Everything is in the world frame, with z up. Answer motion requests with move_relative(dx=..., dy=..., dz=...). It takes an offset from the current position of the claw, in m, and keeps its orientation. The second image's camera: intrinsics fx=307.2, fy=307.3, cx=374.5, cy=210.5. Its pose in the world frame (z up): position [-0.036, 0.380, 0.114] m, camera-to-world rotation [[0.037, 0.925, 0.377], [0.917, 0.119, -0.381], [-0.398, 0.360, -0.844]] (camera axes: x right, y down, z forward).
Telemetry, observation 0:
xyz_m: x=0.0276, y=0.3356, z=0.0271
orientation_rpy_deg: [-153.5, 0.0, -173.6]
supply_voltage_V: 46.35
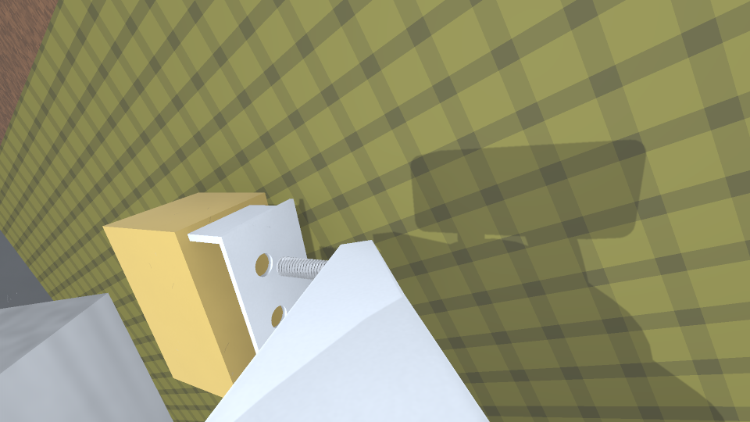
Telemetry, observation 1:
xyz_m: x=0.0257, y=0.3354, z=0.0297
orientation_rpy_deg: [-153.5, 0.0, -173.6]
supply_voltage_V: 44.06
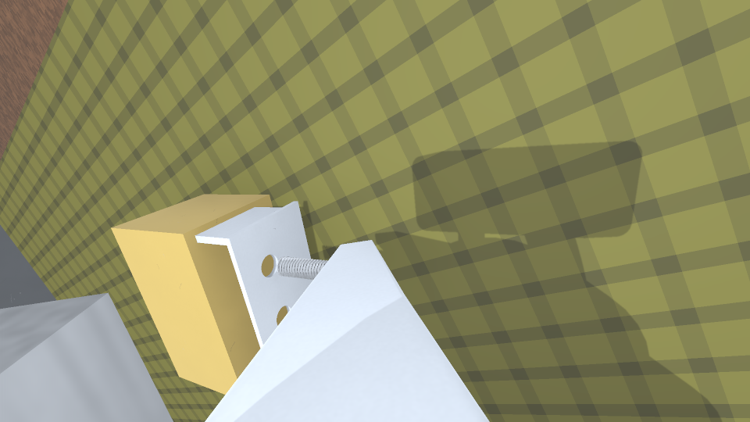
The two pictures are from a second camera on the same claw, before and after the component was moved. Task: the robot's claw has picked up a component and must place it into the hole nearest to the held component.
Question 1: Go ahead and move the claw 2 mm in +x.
move_relative(dx=0.0020, dy=0.0000, dz=0.0000)
